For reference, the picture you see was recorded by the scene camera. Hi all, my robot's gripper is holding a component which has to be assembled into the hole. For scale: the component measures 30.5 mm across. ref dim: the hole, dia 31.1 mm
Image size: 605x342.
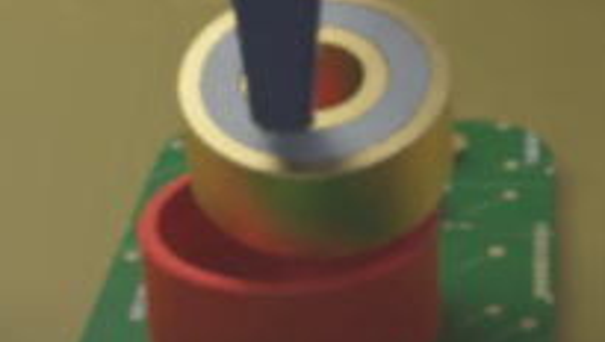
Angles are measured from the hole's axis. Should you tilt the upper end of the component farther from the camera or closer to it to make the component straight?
farther

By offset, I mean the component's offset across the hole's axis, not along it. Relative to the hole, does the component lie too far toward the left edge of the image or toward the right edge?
It lies too far toward the right edge.

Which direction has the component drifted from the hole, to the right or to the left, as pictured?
It has drifted to the right.
